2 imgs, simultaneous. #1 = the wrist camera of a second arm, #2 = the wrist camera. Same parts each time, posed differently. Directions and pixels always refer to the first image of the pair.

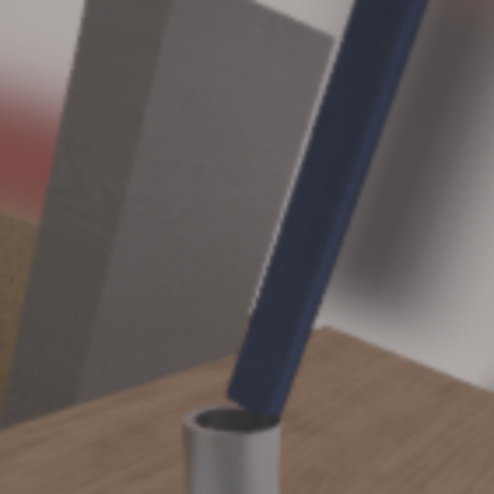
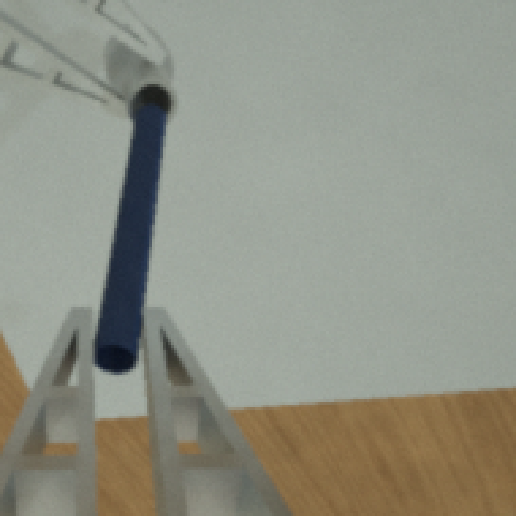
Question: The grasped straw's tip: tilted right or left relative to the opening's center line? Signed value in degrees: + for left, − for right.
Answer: 18
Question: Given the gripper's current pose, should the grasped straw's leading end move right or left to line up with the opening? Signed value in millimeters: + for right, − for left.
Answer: -3.7
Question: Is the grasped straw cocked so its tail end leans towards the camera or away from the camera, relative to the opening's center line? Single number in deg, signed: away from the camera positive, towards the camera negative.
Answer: 2
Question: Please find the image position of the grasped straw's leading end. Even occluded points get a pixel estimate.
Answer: (254, 403)
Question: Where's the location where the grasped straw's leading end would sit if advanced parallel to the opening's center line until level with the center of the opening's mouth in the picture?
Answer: (253, 415)

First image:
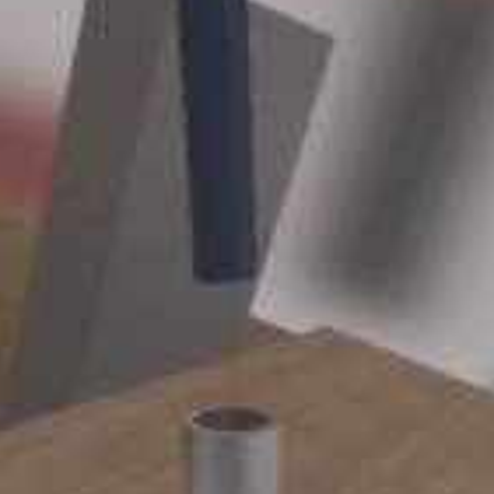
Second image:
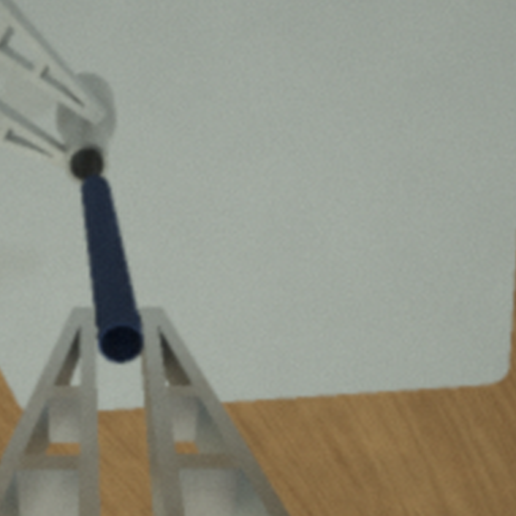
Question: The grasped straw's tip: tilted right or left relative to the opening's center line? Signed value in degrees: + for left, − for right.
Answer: -3
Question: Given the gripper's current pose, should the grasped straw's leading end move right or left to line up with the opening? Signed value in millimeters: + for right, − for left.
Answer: 1.0
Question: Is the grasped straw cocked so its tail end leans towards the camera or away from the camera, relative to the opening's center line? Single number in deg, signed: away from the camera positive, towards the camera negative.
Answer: 1
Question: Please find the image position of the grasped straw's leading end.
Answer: (225, 277)
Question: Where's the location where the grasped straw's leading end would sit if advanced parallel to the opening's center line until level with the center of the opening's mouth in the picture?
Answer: (225, 414)

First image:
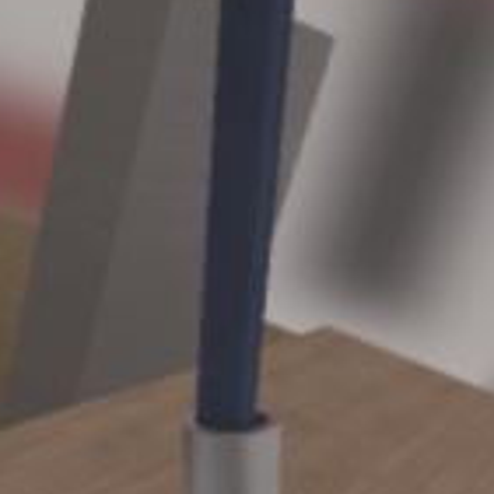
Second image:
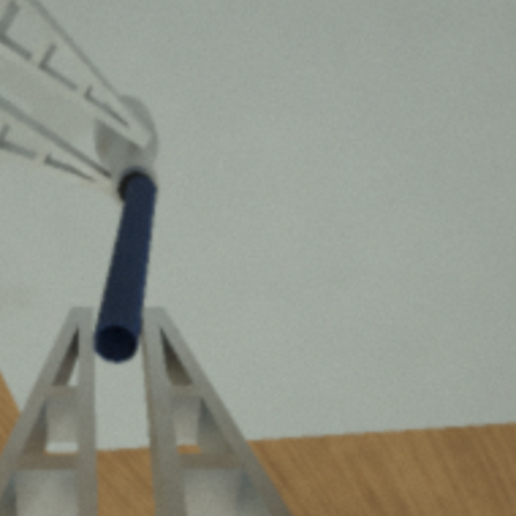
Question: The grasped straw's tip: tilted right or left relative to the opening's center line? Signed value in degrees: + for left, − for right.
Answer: 4
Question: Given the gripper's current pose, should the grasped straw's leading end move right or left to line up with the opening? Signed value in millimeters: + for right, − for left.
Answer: 1.0
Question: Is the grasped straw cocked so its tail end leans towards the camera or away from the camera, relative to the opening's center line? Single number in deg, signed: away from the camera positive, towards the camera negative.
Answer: -6
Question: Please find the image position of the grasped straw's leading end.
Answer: (225, 411)
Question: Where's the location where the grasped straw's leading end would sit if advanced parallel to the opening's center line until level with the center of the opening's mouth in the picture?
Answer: (225, 416)

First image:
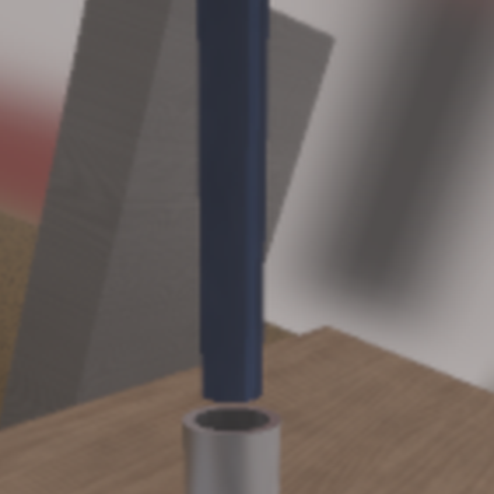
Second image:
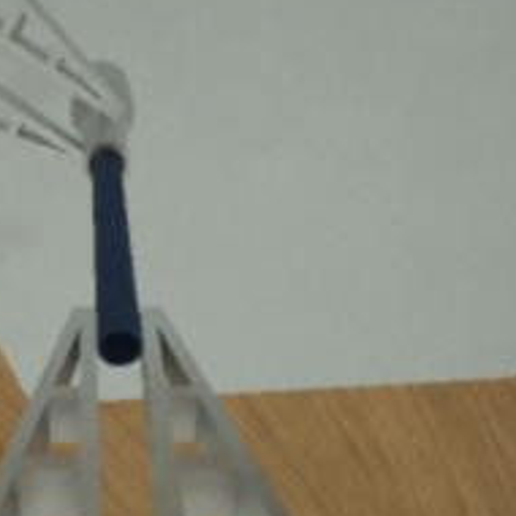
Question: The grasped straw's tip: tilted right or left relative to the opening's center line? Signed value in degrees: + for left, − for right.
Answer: 0
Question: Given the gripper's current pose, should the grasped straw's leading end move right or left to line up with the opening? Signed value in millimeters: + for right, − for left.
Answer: 0.0
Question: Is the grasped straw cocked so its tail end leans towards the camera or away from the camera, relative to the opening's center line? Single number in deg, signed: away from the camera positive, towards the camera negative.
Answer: 0
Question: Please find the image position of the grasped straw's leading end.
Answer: (231, 394)
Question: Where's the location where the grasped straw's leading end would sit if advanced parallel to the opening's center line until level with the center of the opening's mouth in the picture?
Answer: (231, 419)

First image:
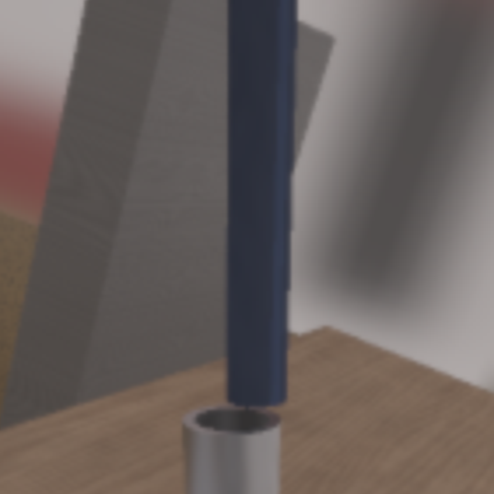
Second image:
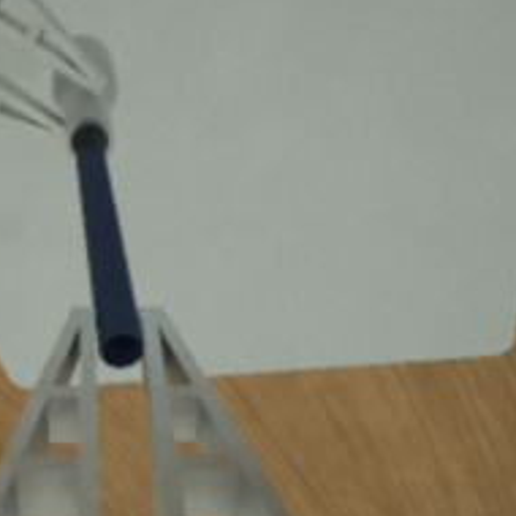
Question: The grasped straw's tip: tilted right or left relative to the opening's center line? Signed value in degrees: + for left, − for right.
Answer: 0
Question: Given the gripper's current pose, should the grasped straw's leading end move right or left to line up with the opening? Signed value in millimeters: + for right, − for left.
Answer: -4.0
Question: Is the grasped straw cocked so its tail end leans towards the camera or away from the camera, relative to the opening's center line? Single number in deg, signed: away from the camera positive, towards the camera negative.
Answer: 2
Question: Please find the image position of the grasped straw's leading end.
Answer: (256, 400)
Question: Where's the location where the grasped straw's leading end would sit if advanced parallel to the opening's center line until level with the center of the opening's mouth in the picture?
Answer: (256, 413)

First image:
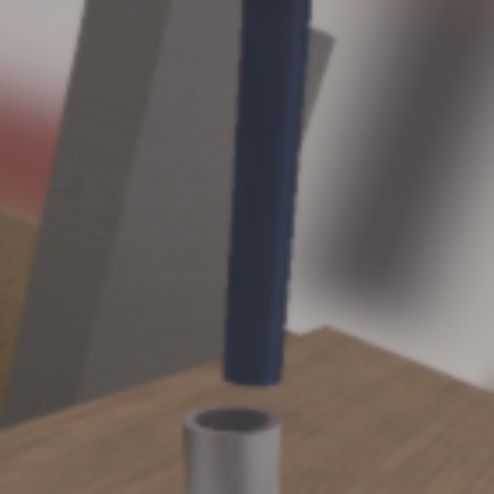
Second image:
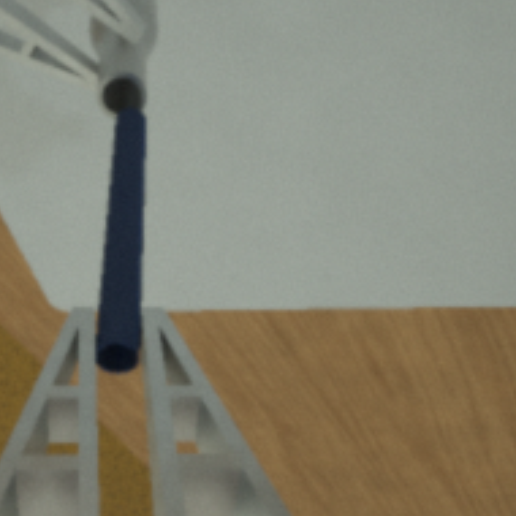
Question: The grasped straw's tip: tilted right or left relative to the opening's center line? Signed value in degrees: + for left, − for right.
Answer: 3
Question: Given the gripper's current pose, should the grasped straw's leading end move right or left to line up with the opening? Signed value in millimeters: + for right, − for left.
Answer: -3.3
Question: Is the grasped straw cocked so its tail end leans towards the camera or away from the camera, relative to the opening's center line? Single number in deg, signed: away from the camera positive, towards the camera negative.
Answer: 0
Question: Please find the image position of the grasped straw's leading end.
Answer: (251, 378)
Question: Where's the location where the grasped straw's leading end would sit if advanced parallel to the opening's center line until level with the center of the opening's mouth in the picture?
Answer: (251, 408)
